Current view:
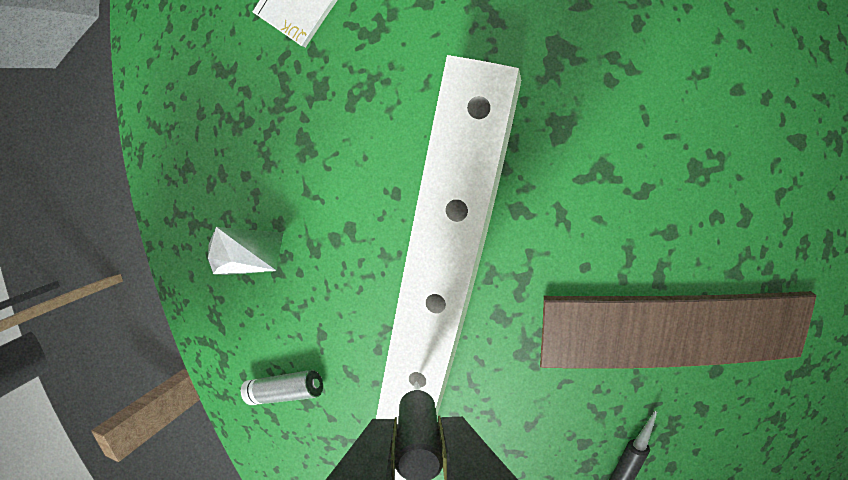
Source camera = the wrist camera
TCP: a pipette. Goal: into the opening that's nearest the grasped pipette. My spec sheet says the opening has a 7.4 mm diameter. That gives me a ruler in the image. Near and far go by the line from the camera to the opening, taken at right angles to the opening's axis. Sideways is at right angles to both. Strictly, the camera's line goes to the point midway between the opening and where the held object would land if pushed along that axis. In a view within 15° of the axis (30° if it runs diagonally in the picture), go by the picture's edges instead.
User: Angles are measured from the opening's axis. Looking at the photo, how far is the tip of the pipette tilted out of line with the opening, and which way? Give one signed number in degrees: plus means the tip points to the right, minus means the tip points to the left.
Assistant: -10.1°
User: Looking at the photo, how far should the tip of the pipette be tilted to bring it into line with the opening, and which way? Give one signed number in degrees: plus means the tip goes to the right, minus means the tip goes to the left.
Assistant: 10.1°
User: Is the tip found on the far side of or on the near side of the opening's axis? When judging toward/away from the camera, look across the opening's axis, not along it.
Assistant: near side
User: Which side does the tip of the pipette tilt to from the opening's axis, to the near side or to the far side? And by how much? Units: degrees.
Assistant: 19.2 degrees to the far side
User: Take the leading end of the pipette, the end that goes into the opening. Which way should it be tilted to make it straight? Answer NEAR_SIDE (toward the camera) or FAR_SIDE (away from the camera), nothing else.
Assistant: NEAR_SIDE
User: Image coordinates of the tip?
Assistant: (416,383)
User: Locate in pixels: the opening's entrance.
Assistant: (417,380)
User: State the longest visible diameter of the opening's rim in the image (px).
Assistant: 19
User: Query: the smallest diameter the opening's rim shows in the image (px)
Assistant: 15
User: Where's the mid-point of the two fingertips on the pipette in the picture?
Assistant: (417,426)
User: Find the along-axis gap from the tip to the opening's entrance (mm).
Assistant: 3.1
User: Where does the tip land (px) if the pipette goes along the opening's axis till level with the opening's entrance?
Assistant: (418,379)
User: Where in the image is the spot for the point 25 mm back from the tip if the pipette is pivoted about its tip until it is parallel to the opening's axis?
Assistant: (394,423)
